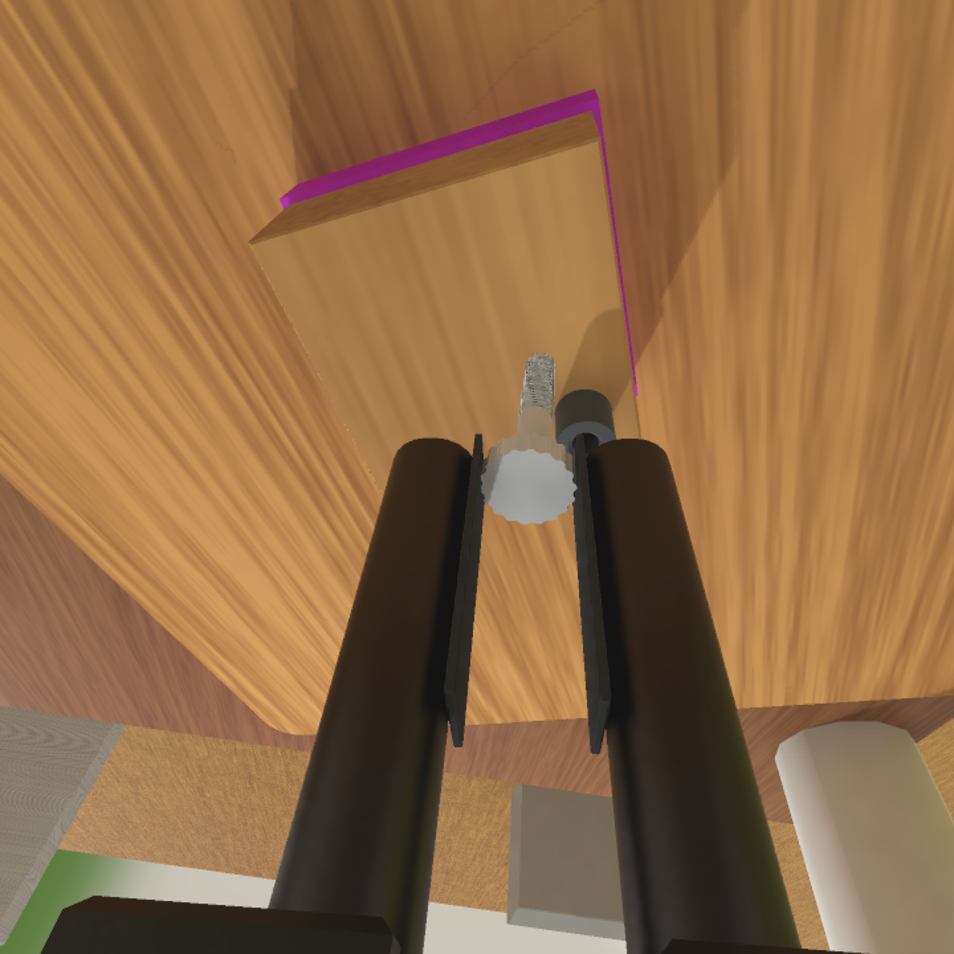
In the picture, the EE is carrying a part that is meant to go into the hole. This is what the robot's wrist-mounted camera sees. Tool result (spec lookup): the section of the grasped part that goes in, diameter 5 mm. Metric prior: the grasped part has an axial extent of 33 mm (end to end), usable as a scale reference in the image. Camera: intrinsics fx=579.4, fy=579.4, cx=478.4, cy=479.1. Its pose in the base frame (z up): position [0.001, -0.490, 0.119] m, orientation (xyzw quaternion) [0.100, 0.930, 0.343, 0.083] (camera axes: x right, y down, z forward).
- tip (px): [541, 365]
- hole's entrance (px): [586, 445]
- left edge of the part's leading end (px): [526, 366]
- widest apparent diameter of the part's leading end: 29 px
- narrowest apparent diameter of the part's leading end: 26 px
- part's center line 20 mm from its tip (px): [533, 431]
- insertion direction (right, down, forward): [0.09, -0.65, 0.75]
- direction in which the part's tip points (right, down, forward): [0.14, -0.62, 0.78]
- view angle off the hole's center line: 37.8°
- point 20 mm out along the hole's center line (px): [591, 512]
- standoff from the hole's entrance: 11.2 mm
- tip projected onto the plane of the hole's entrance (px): [541, 334]
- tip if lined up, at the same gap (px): [589, 481]
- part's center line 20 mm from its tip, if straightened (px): [540, 437]
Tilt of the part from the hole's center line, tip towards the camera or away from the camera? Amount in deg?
3.0° away
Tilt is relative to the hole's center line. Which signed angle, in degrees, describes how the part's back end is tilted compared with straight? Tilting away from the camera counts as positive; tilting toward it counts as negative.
-3.0°
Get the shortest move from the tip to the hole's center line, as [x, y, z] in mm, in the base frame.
[-4.7, 26.8, 0.0]
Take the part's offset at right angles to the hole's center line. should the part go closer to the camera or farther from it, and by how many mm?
farther from the camera, 26.2 mm
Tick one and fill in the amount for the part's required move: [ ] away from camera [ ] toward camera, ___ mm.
Away from camera, 26.2 mm
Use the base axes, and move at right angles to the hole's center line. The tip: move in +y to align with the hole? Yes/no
yes
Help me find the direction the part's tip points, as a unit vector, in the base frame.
[-0.04, 0.06, -1.00]
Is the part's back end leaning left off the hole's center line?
yes
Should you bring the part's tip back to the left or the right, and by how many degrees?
The left, 2.5°
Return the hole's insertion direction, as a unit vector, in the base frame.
[0.00, 0.00, -1.00]
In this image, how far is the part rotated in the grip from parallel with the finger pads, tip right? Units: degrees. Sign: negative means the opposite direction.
3.6
